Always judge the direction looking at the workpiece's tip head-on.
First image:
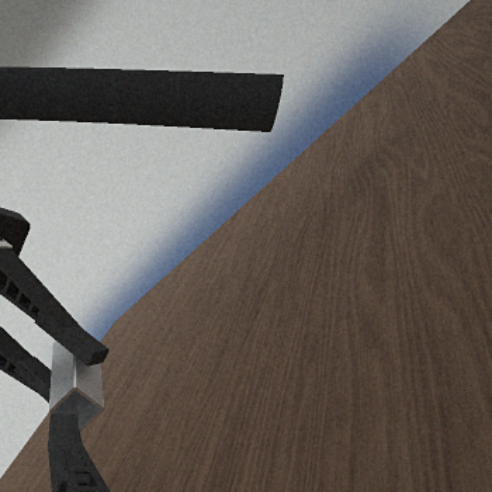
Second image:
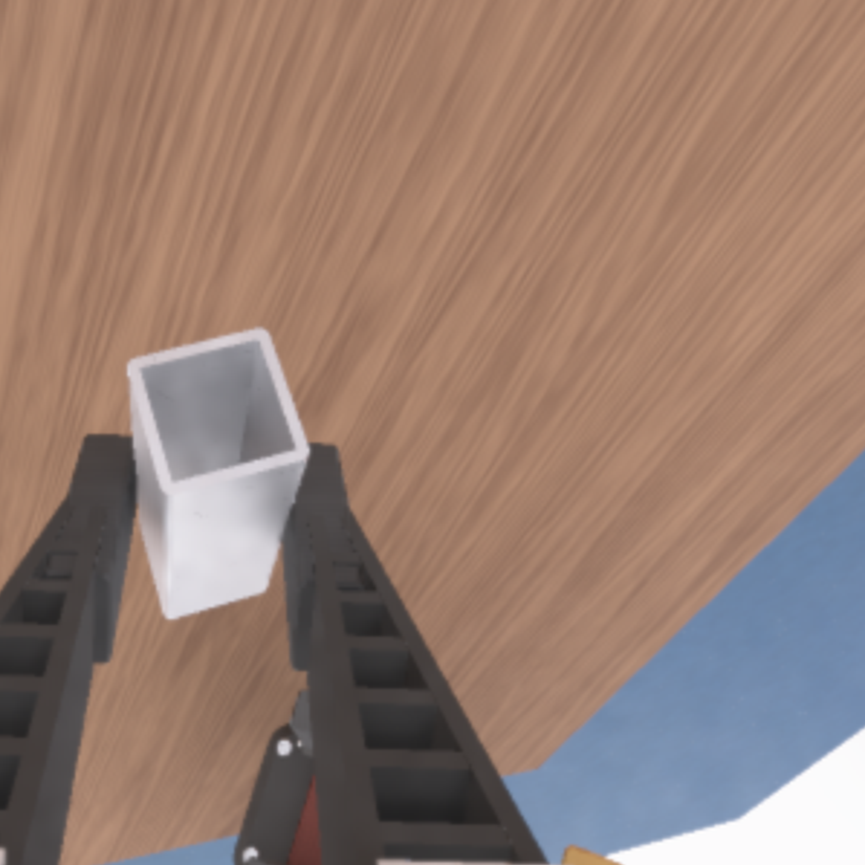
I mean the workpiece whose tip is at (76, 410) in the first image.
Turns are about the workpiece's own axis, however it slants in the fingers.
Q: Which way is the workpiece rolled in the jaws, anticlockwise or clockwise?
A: clockwise
